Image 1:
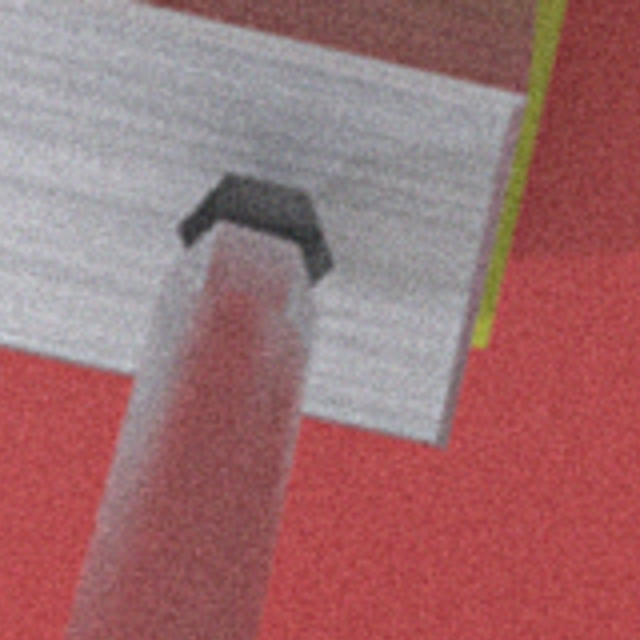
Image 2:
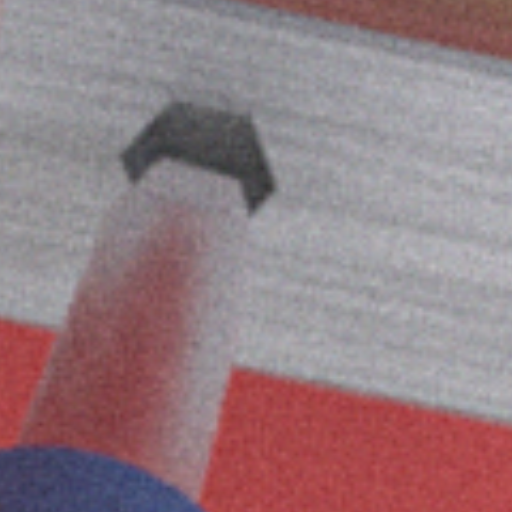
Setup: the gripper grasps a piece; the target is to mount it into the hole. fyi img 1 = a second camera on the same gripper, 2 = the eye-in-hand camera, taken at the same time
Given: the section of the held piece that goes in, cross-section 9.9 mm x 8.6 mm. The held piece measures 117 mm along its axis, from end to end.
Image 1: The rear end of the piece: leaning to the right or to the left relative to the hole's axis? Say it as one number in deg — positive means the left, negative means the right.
-1
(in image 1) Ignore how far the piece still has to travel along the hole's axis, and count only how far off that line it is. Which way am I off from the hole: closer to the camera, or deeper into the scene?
Closer to the camera.
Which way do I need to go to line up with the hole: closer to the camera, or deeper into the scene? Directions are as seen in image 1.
Deeper into the scene.
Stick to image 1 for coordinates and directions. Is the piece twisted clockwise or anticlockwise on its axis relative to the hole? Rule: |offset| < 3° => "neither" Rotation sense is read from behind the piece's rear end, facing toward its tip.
clockwise
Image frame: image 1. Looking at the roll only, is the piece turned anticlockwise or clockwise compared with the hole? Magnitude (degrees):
clockwise, 5°
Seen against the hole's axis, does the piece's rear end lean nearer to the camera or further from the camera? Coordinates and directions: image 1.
further
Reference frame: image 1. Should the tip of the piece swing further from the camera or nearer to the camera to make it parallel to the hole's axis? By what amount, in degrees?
further, 3°
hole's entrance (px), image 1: (255, 246)
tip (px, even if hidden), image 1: (244, 289)
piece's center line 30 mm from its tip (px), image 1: (186, 536)
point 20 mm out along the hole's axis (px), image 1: (218, 381)
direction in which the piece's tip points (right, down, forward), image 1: [0.02, -0.64, 0.77]
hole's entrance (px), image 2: (198, 172)
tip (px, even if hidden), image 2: (183, 229)
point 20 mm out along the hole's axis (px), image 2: (170, 283)
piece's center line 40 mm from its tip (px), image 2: (111, 459)
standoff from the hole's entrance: 8.5 mm
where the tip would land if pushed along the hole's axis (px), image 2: (195, 183)
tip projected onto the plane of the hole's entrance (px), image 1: (259, 234)
